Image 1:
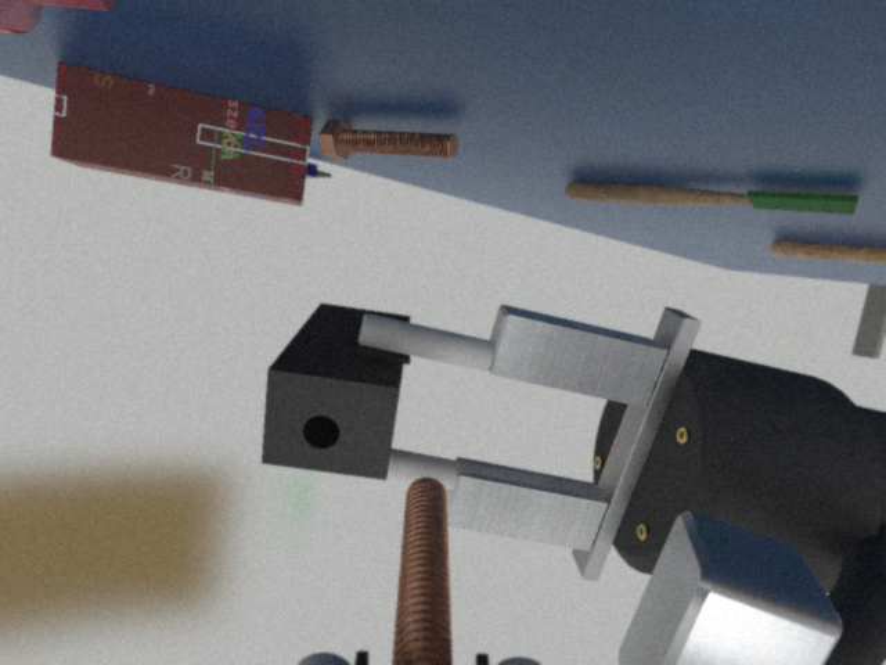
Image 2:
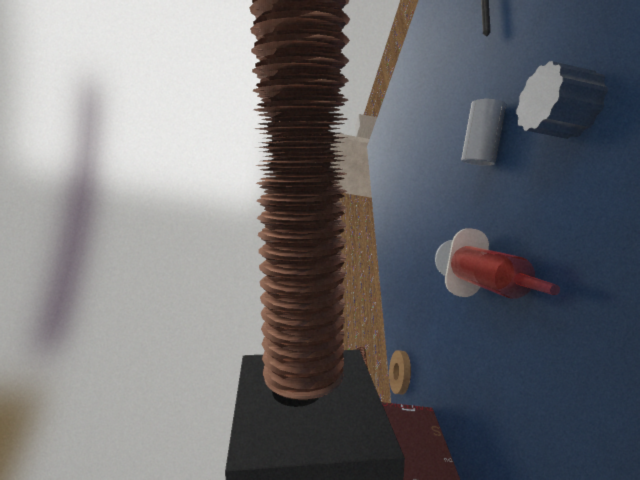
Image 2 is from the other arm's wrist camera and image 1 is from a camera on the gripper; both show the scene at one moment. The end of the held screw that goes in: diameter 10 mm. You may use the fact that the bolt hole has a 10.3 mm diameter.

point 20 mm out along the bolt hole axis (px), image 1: [305, 471]
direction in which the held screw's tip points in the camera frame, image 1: [0.00, -0.30, 0.96]
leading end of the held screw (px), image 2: [303, 376]
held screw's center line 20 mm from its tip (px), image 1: [425, 549]
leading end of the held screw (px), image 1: [426, 493]
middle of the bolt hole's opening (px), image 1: [321, 432]
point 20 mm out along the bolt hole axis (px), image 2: [295, 300]
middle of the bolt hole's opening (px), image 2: [297, 390]
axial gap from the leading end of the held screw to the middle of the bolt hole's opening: 22.0 mm
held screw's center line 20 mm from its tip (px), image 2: [302, 214]
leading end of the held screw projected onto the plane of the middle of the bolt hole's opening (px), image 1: [427, 448]
